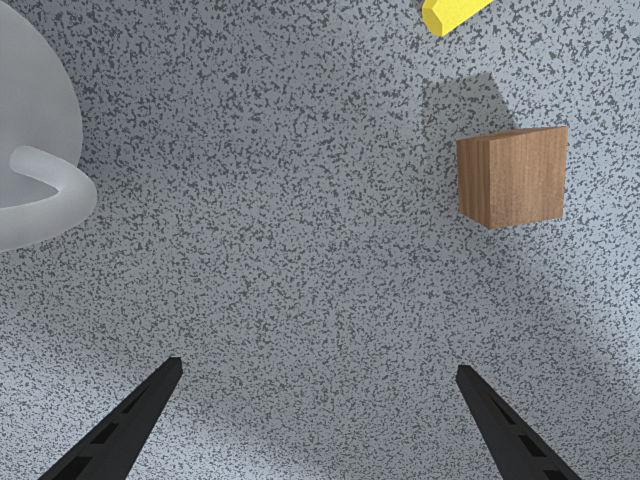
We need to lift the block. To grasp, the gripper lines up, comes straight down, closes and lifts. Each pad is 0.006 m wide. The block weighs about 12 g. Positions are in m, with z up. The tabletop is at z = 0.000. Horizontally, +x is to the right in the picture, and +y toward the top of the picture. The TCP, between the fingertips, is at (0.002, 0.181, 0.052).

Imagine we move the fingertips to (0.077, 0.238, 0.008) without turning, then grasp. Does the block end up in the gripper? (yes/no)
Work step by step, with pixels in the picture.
Open fingertips: (396, 172) and (620, 177)
Their height above the table: 0.008 m
Way in: clear.
The fingers overlap it by 0.019 m from their tips.
Width at the pads: 0.026 m
Once gripped, the pads press on it about 10° from head-on.
Weight: about 12 g
Center of mass: (505, 176), 0.000 m horizontally from the middle of where it's gripped
The pads can hold that.
Answer: yes

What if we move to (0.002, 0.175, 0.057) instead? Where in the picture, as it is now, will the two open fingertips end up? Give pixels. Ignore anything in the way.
(178, 392) and (459, 399)

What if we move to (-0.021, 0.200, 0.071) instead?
(47, 355) and (406, 365)

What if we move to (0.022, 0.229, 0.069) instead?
(209, 242) and (614, 252)

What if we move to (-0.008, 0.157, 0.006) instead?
(211, 339) and (391, 343)
